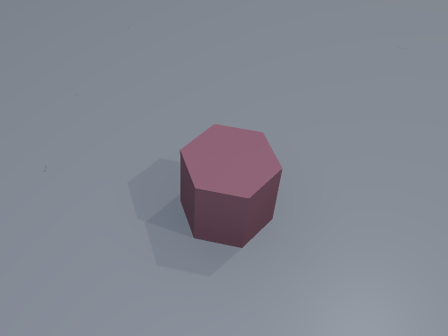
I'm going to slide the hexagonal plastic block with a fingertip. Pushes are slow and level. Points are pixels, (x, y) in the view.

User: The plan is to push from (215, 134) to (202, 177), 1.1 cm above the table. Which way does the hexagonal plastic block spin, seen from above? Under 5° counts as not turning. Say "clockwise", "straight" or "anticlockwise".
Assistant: anticlockwise
